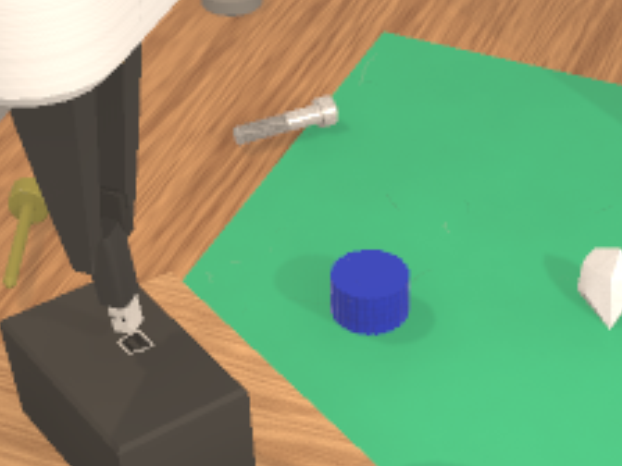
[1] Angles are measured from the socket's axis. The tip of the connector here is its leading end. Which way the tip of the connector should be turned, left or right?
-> It should be turned to the left.
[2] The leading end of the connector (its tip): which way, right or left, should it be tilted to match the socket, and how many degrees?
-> Left, 4°
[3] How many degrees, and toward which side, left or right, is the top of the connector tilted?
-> 4 degrees, left
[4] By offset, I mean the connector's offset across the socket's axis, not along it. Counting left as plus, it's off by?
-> 1.5 mm
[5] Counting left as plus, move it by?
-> -1.5 mm
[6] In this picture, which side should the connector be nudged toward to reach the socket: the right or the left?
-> It should be nudged toward the right.
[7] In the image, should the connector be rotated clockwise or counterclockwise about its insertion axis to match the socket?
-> clockwise
